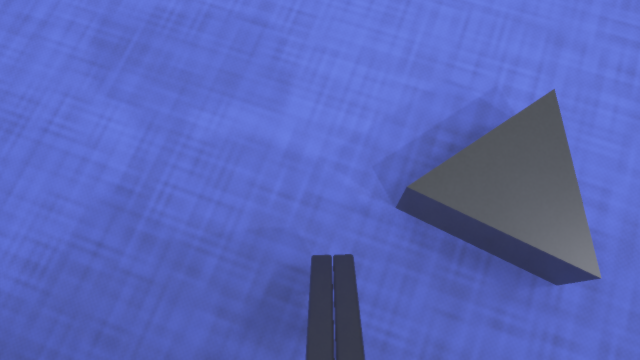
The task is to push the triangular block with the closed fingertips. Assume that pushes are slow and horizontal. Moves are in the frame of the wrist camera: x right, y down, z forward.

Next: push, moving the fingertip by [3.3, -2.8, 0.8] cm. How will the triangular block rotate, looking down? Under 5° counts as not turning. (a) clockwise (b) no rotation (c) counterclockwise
a

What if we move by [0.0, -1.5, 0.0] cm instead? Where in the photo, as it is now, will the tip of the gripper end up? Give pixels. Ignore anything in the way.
[333, 216]

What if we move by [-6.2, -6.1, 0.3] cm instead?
[78, 28]

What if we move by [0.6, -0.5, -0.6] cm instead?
[361, 263]
